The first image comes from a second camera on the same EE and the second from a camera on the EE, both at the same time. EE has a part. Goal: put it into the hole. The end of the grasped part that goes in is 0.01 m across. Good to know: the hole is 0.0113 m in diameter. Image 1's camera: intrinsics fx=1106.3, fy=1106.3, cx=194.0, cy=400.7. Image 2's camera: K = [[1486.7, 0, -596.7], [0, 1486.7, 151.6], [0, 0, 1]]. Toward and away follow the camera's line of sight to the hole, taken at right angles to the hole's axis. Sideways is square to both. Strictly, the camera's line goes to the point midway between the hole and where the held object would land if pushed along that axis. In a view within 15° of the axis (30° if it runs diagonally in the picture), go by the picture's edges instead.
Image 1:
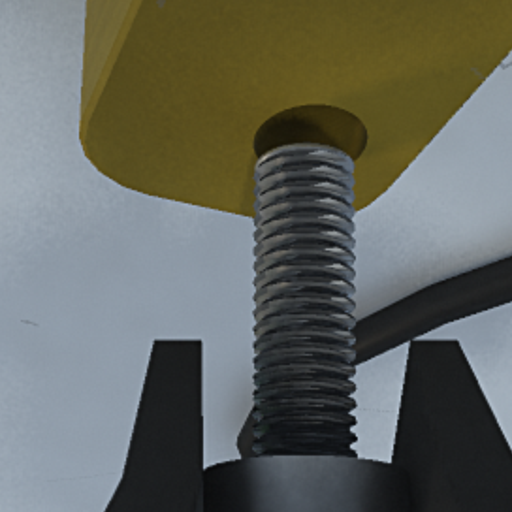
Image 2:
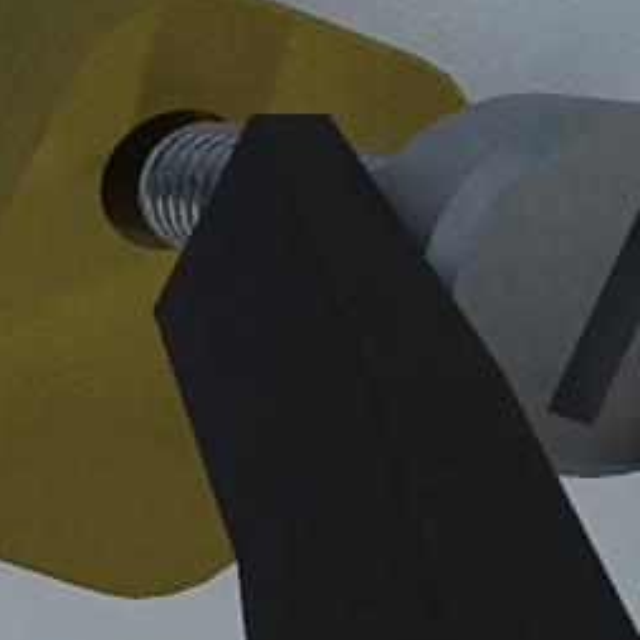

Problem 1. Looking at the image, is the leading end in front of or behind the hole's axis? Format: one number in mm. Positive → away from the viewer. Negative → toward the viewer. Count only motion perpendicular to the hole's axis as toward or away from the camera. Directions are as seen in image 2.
0
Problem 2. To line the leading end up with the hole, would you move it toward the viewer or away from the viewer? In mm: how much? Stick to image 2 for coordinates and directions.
0 mm
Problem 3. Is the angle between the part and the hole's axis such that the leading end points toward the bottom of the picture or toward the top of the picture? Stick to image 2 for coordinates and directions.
down
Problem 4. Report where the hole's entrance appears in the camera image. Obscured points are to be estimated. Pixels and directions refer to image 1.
x=310, y=142
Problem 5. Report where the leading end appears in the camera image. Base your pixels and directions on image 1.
x=303, y=163
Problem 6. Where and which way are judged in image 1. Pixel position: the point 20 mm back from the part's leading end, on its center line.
x=304, y=358
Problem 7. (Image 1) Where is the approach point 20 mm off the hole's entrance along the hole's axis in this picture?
x=319, y=318
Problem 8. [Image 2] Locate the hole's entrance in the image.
x=175, y=180
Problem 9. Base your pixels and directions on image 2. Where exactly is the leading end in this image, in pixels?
x=201, y=185
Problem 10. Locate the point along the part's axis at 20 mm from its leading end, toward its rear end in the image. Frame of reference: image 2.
x=380, y=232
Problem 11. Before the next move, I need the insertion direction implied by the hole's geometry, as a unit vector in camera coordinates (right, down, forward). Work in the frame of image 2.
[0.01, -0.31, 0.95]
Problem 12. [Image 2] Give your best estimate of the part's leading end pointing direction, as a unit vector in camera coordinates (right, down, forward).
[-0.01, -0.12, 0.99]
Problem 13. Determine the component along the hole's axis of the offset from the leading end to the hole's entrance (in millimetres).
2
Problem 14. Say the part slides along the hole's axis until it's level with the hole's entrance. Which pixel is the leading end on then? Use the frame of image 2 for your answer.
x=185, y=175
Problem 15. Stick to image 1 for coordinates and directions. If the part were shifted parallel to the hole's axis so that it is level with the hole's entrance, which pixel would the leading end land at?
x=302, y=144
